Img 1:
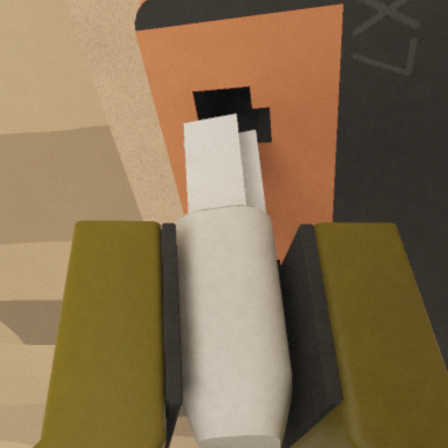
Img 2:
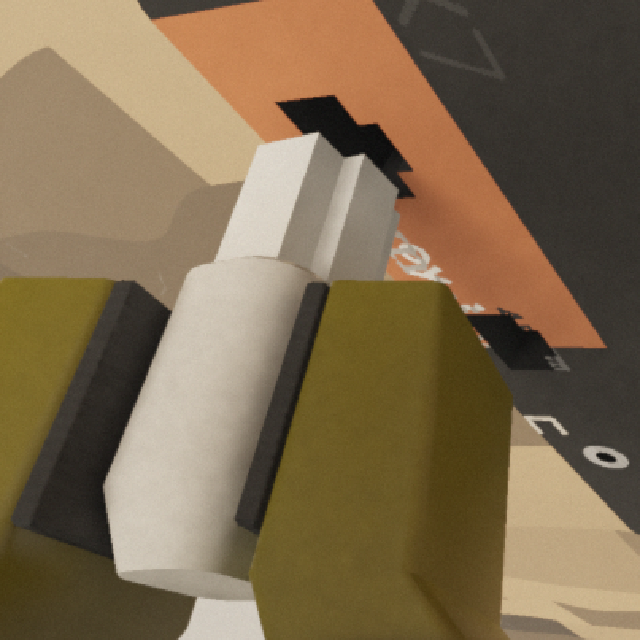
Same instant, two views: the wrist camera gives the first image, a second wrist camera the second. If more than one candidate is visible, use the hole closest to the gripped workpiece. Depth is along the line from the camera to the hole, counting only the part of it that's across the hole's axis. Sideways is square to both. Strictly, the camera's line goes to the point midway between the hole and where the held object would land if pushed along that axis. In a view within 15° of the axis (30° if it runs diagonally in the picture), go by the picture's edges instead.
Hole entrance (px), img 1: (226, 128)
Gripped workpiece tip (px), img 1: (215, 149)
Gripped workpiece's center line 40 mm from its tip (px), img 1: (239, 444)
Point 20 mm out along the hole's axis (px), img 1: (206, 243)
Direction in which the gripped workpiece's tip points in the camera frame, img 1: [-0.01, -0.90, 0.44]
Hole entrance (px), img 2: (349, 152)
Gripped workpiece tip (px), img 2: (334, 180)
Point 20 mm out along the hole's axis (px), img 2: (242, 308)
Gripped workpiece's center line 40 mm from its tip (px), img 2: (209, 581)
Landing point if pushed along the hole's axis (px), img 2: (346, 162)
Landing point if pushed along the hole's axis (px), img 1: (217, 136)

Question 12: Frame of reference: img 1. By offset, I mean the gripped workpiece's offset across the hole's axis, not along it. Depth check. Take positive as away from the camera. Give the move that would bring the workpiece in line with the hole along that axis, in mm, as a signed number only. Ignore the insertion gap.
-1.5

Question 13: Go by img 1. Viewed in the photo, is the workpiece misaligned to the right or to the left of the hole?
Left

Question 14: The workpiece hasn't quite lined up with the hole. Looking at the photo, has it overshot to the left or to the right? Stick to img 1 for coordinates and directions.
It has overshot to the left.

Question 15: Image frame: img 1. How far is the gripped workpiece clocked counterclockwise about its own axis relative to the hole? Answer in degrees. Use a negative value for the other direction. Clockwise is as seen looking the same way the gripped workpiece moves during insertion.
-1

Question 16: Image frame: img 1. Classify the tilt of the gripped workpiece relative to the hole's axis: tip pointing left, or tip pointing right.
Left

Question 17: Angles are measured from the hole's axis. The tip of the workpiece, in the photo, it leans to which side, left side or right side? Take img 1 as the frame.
left

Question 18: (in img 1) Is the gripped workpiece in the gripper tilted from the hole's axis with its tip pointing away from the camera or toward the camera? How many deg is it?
Toward, 4°

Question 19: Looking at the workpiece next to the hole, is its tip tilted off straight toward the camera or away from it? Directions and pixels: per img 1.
Its tip is tilted off toward the camera.

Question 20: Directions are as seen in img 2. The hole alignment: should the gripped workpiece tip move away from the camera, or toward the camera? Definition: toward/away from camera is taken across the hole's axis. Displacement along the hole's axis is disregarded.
Toward

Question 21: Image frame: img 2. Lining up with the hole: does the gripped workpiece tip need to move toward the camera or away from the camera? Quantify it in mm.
Toward, 1.8 mm
